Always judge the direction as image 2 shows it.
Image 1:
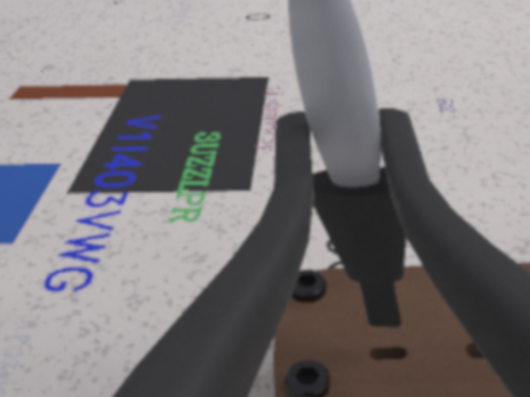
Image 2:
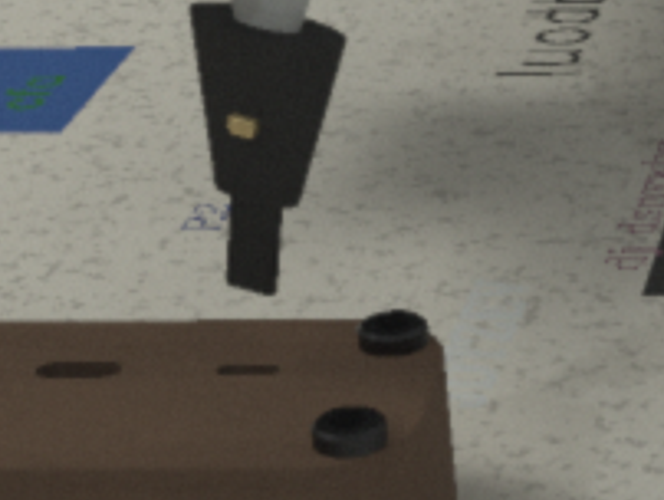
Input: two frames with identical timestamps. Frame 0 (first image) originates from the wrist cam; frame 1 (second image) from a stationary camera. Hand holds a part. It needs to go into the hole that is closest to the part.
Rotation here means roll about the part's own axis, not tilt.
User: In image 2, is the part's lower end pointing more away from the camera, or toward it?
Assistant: Away

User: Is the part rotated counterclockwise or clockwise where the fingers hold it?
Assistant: Clockwise

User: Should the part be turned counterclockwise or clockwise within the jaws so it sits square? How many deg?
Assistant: Counterclockwise, 18°
